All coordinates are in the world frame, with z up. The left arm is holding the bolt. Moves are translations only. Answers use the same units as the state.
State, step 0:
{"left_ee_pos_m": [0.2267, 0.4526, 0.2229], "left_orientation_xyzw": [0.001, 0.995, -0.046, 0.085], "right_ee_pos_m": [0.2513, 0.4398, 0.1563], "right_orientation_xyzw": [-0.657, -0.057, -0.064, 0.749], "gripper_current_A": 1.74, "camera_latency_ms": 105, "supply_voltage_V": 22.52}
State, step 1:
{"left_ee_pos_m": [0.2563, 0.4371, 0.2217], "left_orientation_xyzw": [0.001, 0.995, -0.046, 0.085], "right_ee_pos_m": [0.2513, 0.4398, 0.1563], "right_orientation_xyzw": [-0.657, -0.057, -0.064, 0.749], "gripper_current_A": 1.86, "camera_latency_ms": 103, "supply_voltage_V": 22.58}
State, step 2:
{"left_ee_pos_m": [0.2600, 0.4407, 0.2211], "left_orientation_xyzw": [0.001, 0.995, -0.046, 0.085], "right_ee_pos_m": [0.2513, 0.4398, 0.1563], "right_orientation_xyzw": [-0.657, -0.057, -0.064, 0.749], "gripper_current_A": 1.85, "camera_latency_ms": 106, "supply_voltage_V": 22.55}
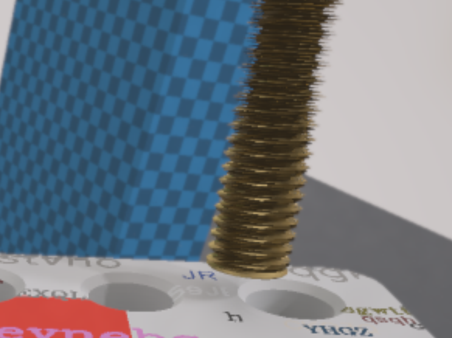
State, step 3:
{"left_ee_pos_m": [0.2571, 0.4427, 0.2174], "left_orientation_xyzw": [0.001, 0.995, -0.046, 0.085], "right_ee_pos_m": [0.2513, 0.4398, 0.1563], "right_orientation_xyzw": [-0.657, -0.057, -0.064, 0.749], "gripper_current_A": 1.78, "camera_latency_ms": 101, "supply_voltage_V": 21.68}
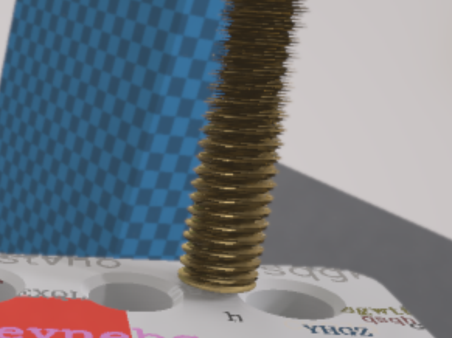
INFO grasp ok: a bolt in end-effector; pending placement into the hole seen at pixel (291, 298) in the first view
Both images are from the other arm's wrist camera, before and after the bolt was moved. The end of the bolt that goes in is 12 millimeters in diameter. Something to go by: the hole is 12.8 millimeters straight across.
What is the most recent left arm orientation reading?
[0.001, 0.995, -0.046, 0.085]
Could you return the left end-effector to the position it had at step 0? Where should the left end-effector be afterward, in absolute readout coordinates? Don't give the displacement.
[0.2267, 0.4526, 0.2229]
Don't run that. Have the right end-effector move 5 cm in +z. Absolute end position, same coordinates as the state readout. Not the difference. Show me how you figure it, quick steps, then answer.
Now at [0.2513, 0.4398, 0.1563]
Move by [0.0000, 0.0000, 0.0500]
x: 0.2513 + 0.0000 = 0.2513
y: 0.4398 + 0.0000 = 0.4398
z: 0.1563 + 0.0500 = 0.2063
Answer: [0.2513, 0.4398, 0.2063]
